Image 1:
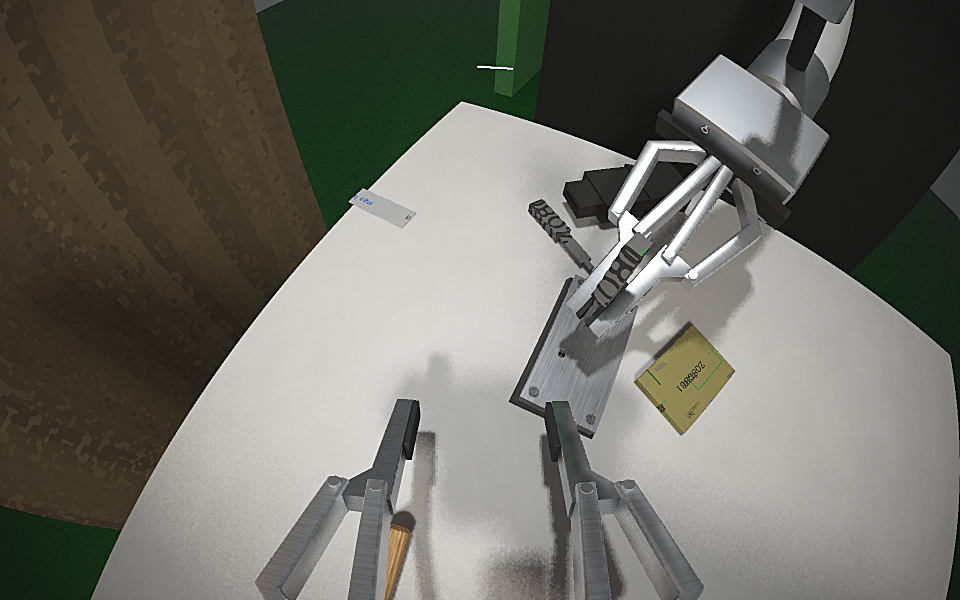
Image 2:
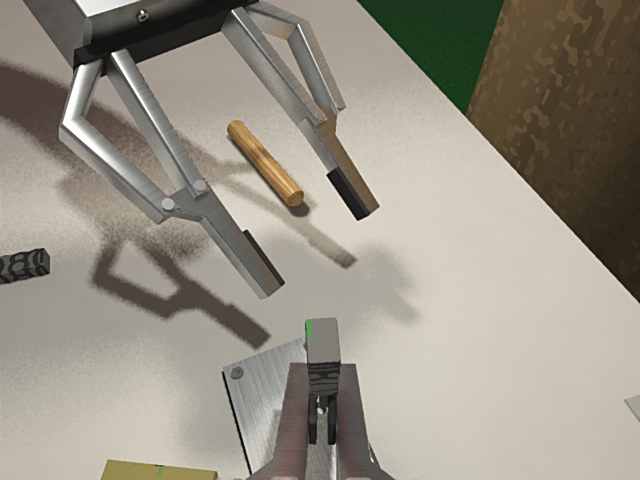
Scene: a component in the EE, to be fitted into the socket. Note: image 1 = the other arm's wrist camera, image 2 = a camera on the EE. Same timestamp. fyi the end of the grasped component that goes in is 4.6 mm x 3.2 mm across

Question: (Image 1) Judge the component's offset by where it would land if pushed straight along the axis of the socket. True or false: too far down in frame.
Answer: False
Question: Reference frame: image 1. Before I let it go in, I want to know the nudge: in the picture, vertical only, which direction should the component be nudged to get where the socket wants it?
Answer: Down
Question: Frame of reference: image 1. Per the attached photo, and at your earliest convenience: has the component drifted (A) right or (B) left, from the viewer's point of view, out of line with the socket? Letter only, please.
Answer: A
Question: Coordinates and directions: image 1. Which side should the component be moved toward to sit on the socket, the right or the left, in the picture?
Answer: left
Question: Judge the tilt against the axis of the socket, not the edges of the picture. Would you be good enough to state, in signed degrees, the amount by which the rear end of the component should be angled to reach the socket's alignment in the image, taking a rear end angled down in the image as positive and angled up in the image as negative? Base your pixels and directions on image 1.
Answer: +6°
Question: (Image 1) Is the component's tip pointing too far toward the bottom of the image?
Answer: Yes
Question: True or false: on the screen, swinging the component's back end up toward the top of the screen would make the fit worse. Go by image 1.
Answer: True
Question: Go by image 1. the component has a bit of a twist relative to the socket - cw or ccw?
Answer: cw
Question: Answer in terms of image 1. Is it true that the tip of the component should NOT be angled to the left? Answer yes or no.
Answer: yes
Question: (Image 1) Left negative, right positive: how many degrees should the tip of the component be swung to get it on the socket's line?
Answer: 3°
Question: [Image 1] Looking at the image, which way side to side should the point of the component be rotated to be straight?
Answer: Right
